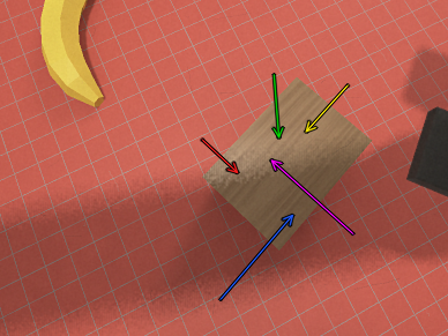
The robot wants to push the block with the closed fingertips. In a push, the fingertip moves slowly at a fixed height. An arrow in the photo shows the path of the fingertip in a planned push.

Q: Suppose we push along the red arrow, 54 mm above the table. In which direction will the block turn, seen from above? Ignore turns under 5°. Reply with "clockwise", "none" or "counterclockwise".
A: counterclockwise
